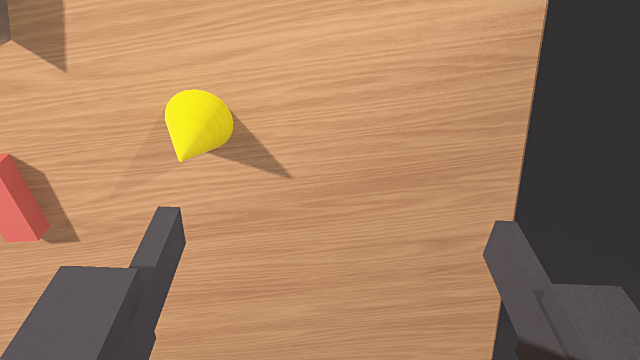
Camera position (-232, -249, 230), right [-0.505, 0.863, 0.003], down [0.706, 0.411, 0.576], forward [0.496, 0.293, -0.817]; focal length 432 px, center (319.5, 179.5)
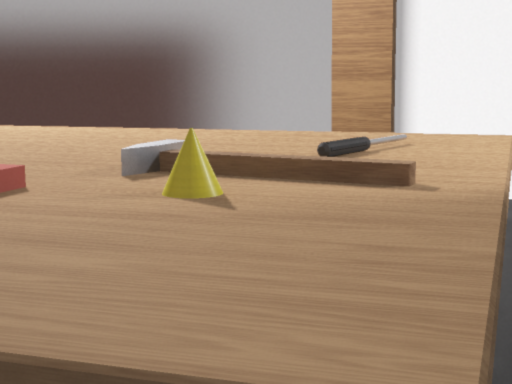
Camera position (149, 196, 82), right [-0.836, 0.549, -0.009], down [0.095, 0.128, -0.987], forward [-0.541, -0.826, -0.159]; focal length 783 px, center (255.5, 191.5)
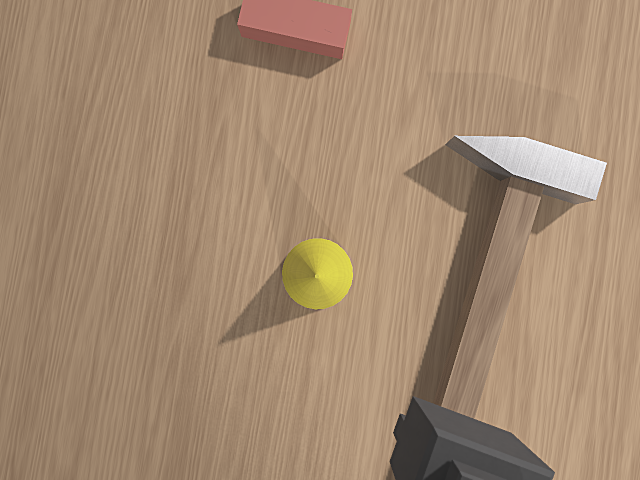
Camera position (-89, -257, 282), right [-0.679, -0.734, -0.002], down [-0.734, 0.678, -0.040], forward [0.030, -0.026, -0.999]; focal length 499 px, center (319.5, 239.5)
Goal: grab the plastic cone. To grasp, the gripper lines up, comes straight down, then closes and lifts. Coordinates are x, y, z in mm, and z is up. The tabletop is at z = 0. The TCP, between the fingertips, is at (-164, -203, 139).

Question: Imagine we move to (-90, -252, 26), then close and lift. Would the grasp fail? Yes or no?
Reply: No
